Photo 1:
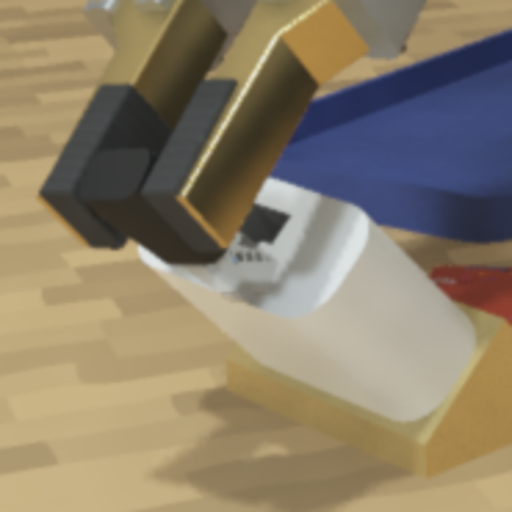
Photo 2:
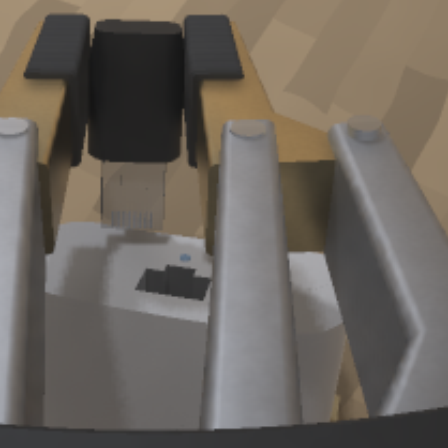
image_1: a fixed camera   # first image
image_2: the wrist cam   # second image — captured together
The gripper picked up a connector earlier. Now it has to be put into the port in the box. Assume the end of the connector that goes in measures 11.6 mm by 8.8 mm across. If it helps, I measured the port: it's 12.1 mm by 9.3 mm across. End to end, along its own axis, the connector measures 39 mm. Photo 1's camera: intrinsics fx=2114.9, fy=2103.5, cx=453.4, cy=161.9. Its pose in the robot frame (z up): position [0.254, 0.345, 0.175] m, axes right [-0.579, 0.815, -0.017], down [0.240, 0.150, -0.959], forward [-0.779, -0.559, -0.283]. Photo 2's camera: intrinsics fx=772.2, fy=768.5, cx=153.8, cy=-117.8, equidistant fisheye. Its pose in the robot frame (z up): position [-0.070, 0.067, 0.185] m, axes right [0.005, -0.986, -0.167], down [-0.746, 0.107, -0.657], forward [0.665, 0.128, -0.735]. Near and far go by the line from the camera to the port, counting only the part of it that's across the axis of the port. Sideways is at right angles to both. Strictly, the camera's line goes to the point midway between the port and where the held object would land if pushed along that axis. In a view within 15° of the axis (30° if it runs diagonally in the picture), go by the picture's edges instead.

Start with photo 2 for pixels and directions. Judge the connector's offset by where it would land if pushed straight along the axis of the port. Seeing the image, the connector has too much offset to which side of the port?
The left
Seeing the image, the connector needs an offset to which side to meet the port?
The right
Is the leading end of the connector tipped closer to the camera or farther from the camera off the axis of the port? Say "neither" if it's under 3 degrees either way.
closer
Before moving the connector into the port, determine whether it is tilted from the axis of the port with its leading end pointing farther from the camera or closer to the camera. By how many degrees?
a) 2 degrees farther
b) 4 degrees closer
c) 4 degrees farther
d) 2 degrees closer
b
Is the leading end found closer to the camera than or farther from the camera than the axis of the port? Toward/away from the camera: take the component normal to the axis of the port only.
farther
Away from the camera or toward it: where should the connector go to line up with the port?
Toward it
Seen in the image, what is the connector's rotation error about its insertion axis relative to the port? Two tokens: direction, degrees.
anticlockwise 15
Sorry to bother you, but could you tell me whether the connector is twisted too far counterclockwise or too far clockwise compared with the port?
Counterclockwise
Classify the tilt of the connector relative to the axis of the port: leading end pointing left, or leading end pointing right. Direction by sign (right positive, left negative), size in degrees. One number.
-1
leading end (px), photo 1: (251, 277)
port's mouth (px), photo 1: (262, 223)
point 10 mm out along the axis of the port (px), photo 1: (232, 194)
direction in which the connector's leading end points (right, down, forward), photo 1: [0.55, 0.50, 0.67]
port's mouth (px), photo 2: (173, 284)
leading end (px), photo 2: (132, 222)
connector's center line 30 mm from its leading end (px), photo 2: (136, 75)
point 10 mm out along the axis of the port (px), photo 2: (175, 238)
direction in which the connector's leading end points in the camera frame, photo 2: [-0.04, 1.00, 0.04]
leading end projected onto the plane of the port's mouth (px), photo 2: (131, 239)
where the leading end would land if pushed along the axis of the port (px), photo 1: (263, 289)
